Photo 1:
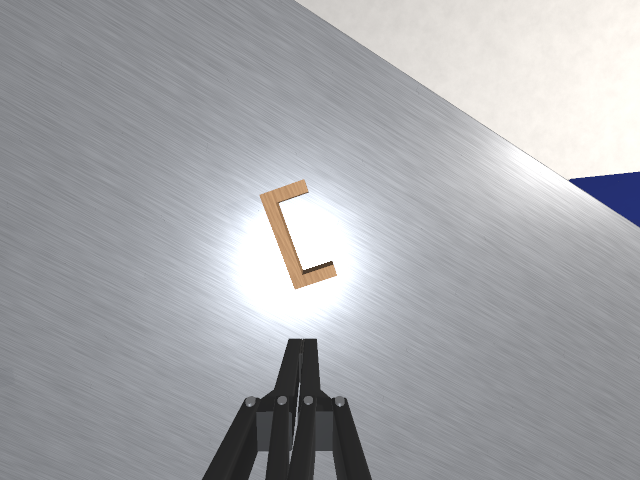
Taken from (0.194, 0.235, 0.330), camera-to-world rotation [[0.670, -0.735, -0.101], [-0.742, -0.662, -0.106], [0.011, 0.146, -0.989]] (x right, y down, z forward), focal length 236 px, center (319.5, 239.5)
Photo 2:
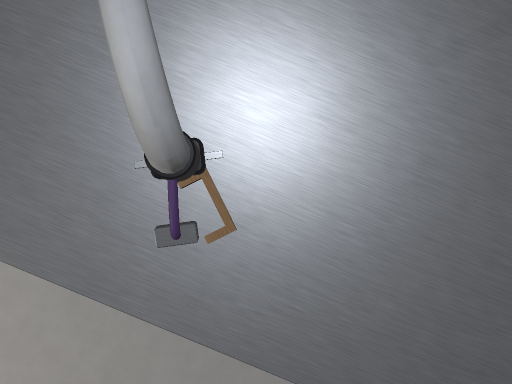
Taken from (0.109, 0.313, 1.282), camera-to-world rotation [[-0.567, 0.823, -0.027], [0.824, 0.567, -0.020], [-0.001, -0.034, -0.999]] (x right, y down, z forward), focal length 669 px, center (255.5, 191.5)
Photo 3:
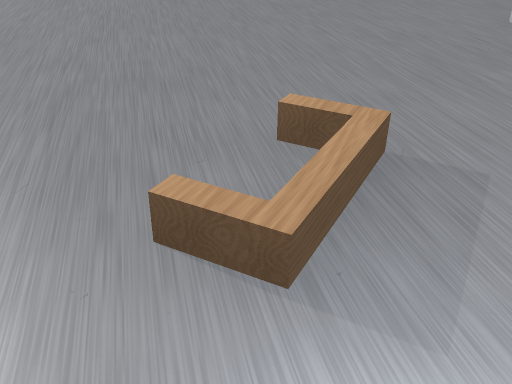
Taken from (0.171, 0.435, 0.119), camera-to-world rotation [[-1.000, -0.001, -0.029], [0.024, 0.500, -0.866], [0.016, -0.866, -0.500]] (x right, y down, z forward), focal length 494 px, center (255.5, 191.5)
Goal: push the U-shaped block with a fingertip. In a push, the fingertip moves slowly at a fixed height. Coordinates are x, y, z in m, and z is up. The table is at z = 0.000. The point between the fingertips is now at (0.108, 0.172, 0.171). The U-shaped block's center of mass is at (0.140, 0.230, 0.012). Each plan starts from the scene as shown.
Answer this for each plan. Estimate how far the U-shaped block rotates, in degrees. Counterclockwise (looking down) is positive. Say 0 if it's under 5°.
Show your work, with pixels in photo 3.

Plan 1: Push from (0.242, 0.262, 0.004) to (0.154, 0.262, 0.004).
Center of mass: (308, 172)
Path: (71, 223) to (281, 223)
Looking along the push, its line passes 0.032 m right of the center of mass.
Pushing on the right turns it counterclockwise.
Answer: 20

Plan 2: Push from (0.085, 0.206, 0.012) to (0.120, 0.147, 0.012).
Center of mass: (308, 172)
Path: (408, 150) to (324, 109)
Looking along the push, its line passes 0.059 m right of the center of mass.
Pushing on the right turns it counterclockwise.
Answer: 23
